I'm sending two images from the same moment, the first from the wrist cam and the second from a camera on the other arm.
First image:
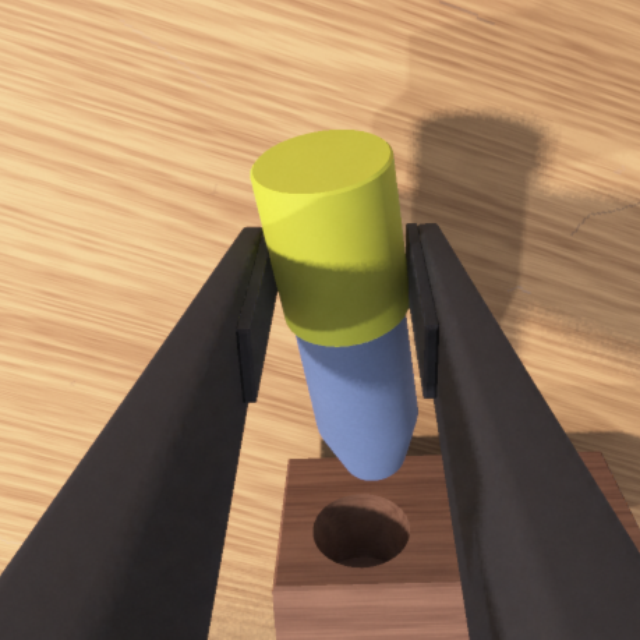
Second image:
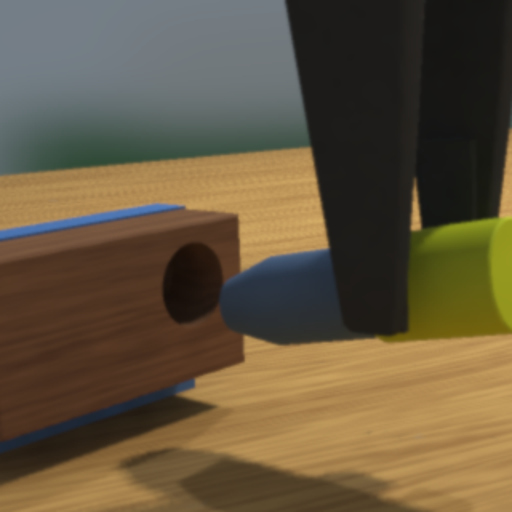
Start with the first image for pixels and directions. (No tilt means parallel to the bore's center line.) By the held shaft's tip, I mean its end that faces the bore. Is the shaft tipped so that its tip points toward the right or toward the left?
Its tip points toward the right.

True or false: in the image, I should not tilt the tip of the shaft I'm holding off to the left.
False

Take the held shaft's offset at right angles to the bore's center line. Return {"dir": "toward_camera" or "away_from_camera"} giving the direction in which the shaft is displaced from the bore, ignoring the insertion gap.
{"dir": "away_from_camera"}

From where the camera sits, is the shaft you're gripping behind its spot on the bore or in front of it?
Behind

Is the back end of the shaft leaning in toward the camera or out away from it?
toward

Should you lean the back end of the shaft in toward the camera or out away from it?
away
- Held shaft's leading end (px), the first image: (374, 454)
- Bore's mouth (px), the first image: (361, 528)
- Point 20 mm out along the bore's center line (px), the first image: (360, 460)
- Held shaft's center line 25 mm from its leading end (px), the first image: (360, 376)
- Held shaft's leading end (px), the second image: (237, 305)
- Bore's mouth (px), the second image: (193, 284)
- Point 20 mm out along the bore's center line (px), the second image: (247, 293)
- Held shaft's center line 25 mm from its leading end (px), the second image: (316, 296)
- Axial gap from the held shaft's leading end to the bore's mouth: 19.4 mm
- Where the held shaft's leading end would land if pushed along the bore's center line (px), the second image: (185, 296)
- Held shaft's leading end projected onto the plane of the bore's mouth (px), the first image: (375, 520)

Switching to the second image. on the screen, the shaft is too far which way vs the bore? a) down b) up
a

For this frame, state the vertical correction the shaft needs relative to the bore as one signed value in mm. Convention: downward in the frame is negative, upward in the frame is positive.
+3.5 mm
